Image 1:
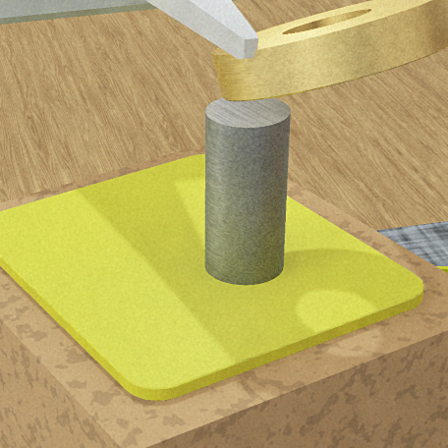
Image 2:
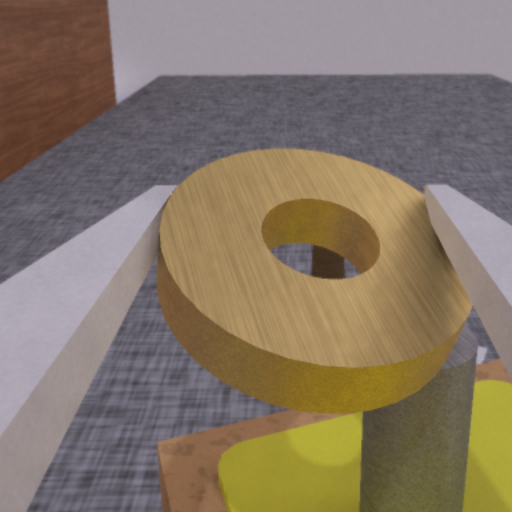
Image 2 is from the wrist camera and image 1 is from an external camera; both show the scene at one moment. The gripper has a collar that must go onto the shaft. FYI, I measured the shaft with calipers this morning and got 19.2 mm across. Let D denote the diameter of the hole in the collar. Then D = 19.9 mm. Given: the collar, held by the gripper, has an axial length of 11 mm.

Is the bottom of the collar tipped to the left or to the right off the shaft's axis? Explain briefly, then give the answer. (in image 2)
Bottom at (309, 281)
10 mm back along its center line: (320, 238)
If it were straight, that would be at (309, 227)
The difference has a component of 12.7 px to the right
At about 5.97 px/mm, that's 12.7 / 5.97 = 2.1 mm
Its top leans asin(2.1 / 10) = 12° that way, so its bottom points to the left
Answer: left

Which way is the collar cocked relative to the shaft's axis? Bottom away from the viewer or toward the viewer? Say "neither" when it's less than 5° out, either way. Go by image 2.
away

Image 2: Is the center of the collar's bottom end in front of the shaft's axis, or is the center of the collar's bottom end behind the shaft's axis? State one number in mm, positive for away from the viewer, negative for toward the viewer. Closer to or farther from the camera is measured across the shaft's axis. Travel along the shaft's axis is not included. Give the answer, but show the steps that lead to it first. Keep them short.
Image 2: bottom at (309, 281), shaft at (420, 337)
Image 1: bottom at (336, 68), shaft at (247, 110)
Let g be the gap along the axis, d the offset away from image 2's camera, and s the offset to the right in image 2
s ≈ -19.5 mm
In image 2 it looks 7.2 mm out along the axis: 0.86 g + 0.51 d + 0.05 s = 7.2
In image 1 it looks 9.4 mm out along the axis: 0.92 g - 0.39 d - 0.06 s = 9.4
Solving: g = 9.2 mm, d = 0.6 mm
Answer: 0.6
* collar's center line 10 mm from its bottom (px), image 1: (327, 24)
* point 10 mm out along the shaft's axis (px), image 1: (248, 69)
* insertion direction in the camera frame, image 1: [0.06, 0.85, 0.52]
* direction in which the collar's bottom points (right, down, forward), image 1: [0.27, 0.93, 0.24]
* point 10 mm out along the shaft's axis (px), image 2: (423, 284)
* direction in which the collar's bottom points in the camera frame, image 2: [-0.18, 0.81, 0.56]
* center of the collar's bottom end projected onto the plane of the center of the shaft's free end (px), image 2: (309, 328)
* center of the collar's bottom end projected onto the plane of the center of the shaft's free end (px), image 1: (334, 106)

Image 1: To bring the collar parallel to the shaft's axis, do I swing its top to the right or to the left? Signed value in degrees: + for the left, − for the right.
-15

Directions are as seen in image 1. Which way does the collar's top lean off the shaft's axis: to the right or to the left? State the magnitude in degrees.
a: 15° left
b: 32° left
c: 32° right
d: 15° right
a

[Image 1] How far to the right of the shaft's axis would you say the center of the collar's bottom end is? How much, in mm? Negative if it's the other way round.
19.3
